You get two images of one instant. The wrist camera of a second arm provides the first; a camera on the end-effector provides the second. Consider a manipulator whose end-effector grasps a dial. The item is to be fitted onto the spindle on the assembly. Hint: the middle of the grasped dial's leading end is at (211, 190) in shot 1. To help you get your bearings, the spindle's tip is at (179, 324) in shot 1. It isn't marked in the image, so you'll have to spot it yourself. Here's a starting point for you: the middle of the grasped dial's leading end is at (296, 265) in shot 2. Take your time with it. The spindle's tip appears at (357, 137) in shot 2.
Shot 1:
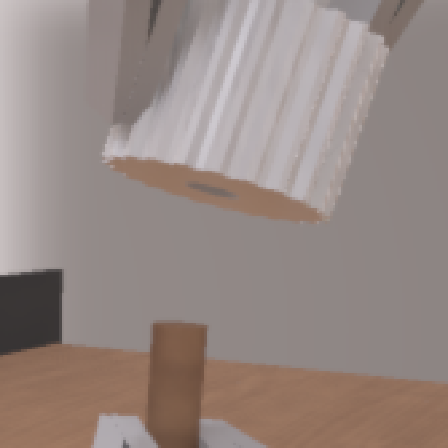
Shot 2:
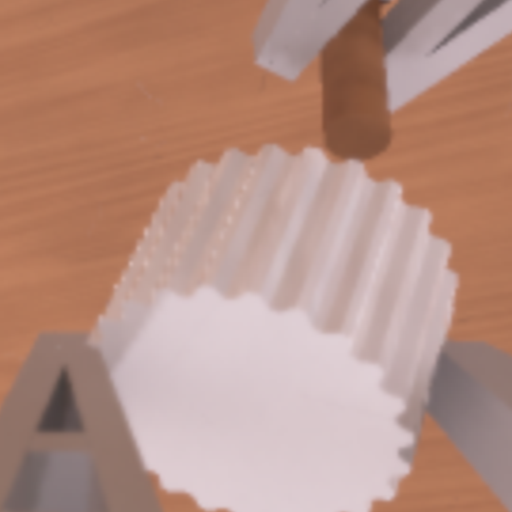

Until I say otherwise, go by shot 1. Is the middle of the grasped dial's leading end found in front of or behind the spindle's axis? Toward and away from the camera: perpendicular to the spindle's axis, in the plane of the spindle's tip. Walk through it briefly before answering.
Shot 1: leading end at (211, 190), spindle at (179, 324)
Shot 2: leading end at (296, 265), spindle at (357, 137)
Let g be the gap along the axis, d the offset away from shot 1's camera, and s the offset to the right in shot 1
s ≈ 2.2 mm
In shot 1 it looks 14.3 mm out along the axis: 0.99 g + 0.11 d = 14.3
In shot 2 it looks -5.1 mm across the axis (right is positive): -0.83 d - 0.56 s = -5.1
Solving: g = 13.9 mm, d = 4.7 mm
Answer: Behind
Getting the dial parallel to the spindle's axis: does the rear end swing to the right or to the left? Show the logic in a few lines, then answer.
Leading end at (211, 190)
10 mm back along its center line: (243, 98)
If it were straight, that would be at (219, 93)
The difference has a component of 24.6 px to the right
At about 10.23 px/mm, that's 24.6 / 10.23 = 2.4 mm
Its rear end leans asin(2.4 / 10) = 14° that way, so its leading end points to the left
Answer: Left
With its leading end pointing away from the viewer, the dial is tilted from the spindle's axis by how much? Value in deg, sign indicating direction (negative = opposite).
-7
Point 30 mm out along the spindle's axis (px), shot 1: (201, 23)
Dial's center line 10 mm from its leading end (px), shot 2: (264, 347)
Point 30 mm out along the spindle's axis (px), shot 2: (376, 420)
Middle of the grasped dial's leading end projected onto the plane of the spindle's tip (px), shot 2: (294, 149)
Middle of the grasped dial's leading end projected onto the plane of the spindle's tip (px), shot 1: (202, 321)
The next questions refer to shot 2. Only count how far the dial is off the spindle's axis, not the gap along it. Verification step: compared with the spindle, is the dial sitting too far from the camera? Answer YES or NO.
YES
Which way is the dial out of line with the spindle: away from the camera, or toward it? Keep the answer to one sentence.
It is out of line away from the camera.
